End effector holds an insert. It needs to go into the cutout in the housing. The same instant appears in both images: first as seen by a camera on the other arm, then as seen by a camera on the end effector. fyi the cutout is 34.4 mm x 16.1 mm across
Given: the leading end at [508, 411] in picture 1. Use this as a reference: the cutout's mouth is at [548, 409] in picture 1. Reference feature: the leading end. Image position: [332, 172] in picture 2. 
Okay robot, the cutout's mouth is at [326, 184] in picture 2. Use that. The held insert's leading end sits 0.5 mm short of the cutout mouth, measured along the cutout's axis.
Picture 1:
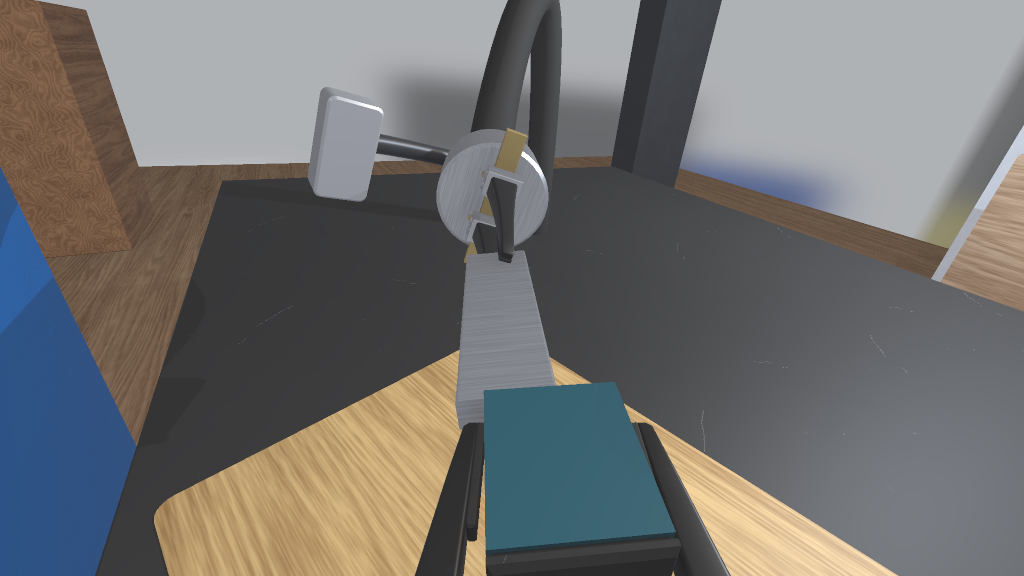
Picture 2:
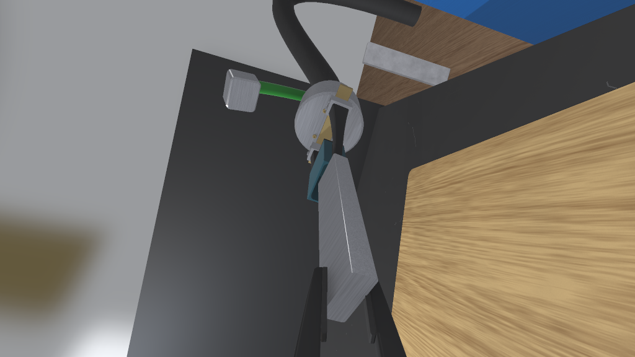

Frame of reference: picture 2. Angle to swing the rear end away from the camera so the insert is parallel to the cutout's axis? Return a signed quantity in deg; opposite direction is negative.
-1

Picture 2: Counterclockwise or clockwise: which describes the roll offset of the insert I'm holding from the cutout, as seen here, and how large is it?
Clockwise, 3°.

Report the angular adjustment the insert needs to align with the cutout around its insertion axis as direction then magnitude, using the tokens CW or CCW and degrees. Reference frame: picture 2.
CCW 3

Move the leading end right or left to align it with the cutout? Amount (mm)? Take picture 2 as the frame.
4.9 mm left

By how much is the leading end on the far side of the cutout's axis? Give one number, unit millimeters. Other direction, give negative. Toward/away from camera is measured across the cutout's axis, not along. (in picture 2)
-11.1

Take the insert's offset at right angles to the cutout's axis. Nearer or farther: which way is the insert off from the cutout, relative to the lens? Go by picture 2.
Nearer

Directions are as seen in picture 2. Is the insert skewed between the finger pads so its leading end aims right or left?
Left

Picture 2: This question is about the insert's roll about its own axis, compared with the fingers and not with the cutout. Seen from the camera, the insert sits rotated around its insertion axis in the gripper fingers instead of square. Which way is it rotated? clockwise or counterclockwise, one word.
clockwise

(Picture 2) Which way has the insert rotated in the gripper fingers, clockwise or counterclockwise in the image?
Clockwise
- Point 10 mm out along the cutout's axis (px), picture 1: [544, 385]
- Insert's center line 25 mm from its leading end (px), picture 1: [504, 358]
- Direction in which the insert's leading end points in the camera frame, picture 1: [0.09, 0.45, -0.89]
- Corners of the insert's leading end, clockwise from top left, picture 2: [334, 152], [348, 158], [331, 190], [317, 185]
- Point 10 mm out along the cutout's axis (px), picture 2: [326, 191]
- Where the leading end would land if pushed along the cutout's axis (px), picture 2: [332, 171]
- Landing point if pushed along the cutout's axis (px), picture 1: [508, 412]

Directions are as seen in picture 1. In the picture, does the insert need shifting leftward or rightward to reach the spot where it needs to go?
It needs shifting rightward.

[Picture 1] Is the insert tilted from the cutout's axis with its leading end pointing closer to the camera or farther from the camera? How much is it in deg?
2° closer

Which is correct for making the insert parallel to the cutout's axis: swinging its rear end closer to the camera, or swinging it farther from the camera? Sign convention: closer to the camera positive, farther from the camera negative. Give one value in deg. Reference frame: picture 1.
2
